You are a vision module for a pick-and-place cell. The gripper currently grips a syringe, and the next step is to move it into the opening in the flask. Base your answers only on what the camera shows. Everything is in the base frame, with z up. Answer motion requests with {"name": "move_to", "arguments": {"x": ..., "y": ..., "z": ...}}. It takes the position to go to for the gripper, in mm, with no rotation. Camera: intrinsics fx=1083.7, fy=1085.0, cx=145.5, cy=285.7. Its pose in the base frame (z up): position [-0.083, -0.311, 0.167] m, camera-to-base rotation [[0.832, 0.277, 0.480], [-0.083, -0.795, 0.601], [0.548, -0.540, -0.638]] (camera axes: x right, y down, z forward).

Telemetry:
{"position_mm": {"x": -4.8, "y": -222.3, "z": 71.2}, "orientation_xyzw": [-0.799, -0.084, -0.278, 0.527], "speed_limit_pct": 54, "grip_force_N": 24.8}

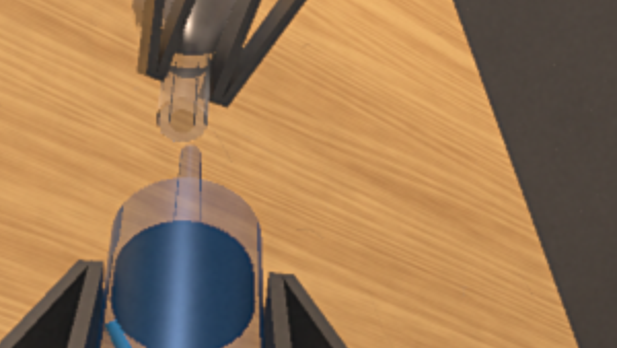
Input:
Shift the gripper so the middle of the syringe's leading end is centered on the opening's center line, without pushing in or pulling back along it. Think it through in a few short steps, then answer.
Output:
Now at {"x": -4.8, "y": -222.3, "z": 71.2}
Move by {"x": -1.5, "y": 0.3, "z": -1.2}
x: -4.8 - 1.5 = -6.3
y: -222.3 + 0.3 = -222.0
z: 71.2 - 1.2 = 70.0
So: {"name": "move_to", "arguments": {"x": -6.3, "y": -222.0, "z": 70.0}}
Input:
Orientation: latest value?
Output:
[-0.799, -0.084, -0.278, 0.527]
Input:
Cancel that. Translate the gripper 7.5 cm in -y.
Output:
{"name": "move_to", "arguments": {"x": -4.8, "y": -297.3, "z": 71.2}}
